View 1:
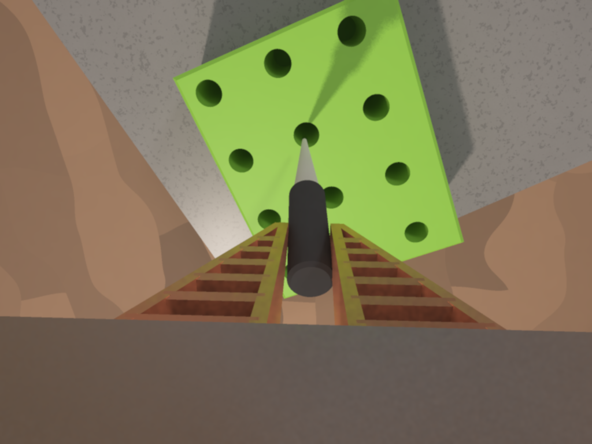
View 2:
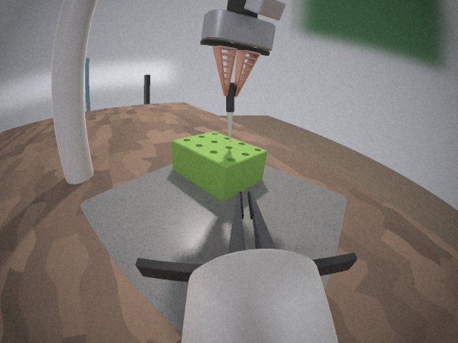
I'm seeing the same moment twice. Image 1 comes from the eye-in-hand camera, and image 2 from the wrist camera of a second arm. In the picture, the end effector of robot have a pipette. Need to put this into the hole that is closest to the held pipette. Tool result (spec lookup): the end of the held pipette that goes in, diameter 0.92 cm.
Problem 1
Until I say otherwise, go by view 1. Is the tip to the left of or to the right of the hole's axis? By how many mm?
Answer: Left, 0.7 mm

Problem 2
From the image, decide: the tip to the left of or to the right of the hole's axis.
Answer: Left

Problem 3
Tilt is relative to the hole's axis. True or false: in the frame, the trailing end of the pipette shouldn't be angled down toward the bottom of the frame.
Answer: True

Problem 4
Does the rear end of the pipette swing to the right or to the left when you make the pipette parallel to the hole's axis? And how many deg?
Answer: Left, 2°

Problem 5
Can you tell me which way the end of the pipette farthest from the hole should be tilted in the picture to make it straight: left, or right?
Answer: Left
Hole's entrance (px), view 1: (306,135)
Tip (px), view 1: (304,140)
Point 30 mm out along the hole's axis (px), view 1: (305,155)
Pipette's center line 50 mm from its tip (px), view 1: (307,203)
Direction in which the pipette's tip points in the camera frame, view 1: [0.00, -0.55, 0.83]
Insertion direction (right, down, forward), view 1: [0.04, -0.43, 0.90]
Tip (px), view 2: (229,141)
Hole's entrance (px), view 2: (228,147)
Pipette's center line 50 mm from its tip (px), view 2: (230,107)
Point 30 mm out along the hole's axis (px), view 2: (231,128)
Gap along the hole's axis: 9.0 mm
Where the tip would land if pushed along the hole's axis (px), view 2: (229,147)
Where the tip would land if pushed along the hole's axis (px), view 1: (304,135)
